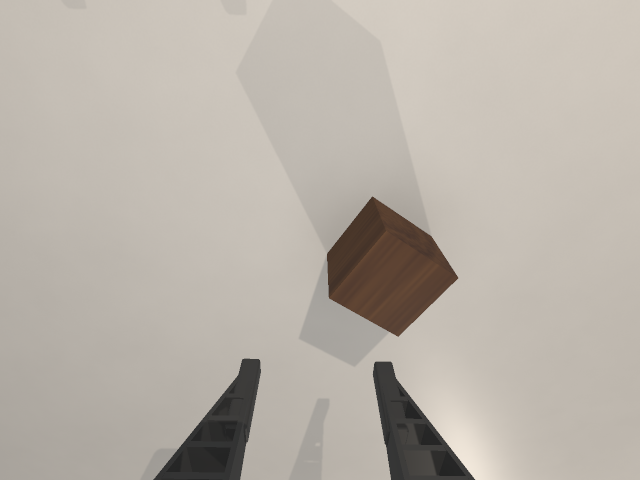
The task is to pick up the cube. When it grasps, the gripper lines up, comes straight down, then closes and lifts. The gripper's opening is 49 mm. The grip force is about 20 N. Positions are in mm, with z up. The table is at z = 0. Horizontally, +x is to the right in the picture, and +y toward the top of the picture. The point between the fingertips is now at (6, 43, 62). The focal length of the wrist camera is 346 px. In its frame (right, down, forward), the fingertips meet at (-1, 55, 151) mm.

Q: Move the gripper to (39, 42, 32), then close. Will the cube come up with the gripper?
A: No

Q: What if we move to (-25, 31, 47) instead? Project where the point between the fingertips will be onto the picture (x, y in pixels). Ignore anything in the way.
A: (253, 361)

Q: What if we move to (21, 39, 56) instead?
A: (351, 363)
